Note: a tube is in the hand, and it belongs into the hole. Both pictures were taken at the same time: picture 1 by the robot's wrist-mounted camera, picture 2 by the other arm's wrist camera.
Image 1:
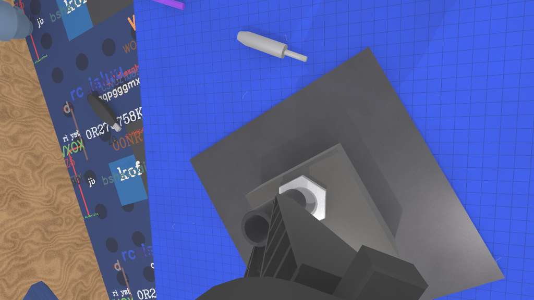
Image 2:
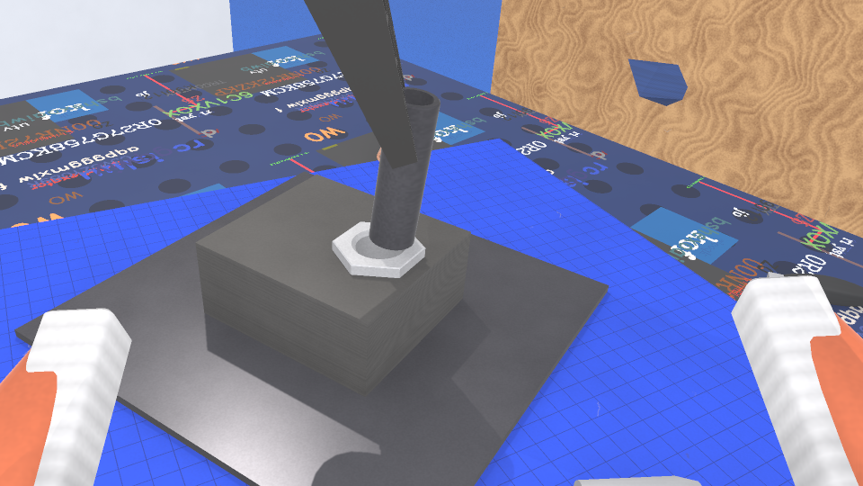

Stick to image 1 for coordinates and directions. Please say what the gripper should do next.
Tilt the tube's back end 4° to the right and 4° toward the bottom of the picture, pivoting on its tip. Move the tube 5 mm to the right and 1 mm toward the bottom of the picture. Then guide it straight in.
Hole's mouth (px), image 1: [301, 202]
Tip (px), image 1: [293, 202]
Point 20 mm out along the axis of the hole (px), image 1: [294, 212]
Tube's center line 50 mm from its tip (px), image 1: [262, 225]
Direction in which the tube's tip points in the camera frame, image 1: [0.38, -0.05, 0.92]
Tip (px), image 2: [391, 237]
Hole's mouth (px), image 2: [379, 243]
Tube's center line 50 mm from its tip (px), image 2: [412, 113]
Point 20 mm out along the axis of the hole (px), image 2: [380, 196]
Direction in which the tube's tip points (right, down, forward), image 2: [-0.16, 0.82, 0.55]
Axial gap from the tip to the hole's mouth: 2 mm
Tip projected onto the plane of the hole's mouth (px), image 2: [391, 241]
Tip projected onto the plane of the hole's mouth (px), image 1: [293, 201]
